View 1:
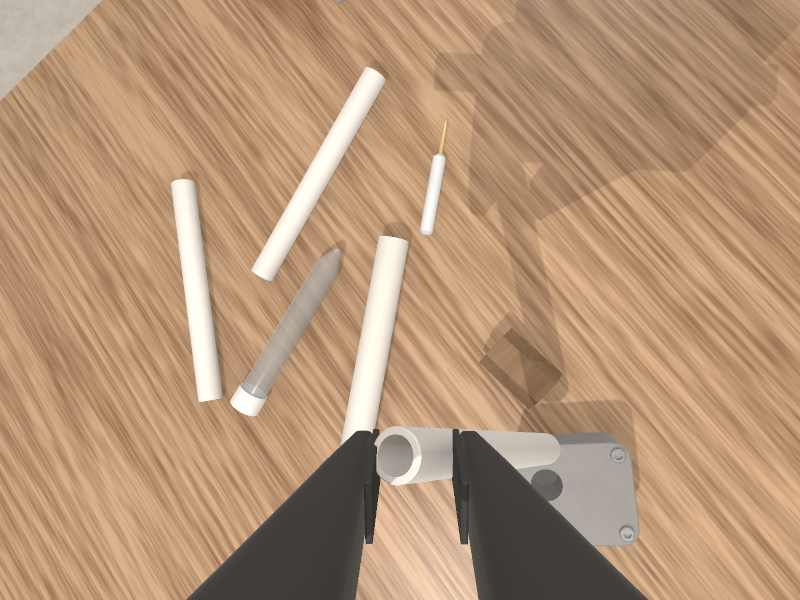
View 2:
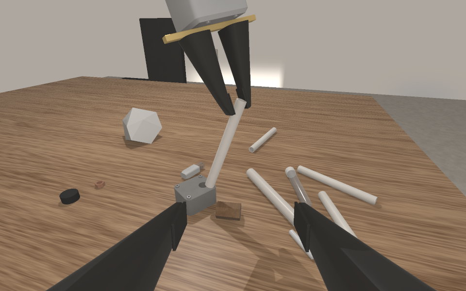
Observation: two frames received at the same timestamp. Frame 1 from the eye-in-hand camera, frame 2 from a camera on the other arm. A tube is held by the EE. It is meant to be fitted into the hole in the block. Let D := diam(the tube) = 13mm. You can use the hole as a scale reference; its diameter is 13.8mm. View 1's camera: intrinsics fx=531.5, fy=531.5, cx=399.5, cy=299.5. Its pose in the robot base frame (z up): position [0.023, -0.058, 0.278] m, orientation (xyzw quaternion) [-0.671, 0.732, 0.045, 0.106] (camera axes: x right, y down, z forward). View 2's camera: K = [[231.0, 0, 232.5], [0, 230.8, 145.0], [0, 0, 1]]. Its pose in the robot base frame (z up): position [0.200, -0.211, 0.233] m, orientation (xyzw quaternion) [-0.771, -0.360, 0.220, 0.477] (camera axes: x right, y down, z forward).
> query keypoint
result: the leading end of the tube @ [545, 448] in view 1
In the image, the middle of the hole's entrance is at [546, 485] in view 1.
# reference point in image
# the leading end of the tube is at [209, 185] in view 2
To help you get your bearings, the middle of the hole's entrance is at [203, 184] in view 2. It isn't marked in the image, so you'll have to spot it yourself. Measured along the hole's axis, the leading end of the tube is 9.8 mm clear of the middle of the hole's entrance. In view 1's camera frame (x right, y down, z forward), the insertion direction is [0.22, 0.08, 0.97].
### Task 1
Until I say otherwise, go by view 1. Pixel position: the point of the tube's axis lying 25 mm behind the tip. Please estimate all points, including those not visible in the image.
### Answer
[527, 449]
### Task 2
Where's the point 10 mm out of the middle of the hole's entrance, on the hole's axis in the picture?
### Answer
[547, 491]
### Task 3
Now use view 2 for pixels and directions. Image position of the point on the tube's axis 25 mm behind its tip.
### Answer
[215, 170]
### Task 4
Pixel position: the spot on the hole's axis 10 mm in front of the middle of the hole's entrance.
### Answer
[202, 179]
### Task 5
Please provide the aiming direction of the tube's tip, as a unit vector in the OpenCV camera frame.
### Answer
[-0.34, 0.86, 0.38]
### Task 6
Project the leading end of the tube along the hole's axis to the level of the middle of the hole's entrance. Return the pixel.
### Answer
[209, 190]
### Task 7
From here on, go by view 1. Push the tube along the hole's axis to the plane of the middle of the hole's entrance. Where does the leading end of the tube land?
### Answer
[543, 444]
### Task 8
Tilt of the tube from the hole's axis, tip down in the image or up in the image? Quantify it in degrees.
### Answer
9.0° down
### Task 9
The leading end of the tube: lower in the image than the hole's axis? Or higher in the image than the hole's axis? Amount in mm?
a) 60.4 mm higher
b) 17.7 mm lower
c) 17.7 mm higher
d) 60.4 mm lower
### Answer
c
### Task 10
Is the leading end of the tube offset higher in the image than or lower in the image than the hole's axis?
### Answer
higher
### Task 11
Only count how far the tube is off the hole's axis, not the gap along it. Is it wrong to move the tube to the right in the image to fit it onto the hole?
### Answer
No
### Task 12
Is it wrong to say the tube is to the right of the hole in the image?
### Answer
Yes
